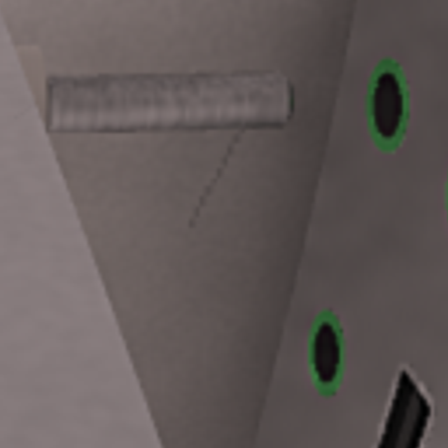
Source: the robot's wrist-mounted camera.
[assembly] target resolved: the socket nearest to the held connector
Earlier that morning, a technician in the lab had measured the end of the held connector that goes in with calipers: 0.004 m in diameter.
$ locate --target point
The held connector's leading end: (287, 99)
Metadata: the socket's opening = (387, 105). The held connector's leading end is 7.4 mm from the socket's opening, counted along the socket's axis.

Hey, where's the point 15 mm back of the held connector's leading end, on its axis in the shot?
(80, 103)
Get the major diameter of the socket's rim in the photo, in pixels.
67 px
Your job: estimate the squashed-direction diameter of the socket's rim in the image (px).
30 px
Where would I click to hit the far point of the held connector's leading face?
(281, 99)
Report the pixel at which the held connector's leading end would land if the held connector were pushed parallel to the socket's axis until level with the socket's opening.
(380, 98)
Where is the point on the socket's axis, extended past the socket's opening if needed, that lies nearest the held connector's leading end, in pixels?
(294, 106)
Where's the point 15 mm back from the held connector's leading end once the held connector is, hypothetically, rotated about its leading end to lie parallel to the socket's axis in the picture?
(84, 99)
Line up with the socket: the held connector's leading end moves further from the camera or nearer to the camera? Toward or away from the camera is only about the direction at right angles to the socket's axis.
nearer
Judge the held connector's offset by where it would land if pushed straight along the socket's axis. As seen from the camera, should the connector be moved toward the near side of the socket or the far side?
near
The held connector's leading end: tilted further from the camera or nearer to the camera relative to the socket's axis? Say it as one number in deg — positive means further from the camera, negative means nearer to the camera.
-5
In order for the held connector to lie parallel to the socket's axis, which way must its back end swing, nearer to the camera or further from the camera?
nearer
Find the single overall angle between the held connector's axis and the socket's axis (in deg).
5°
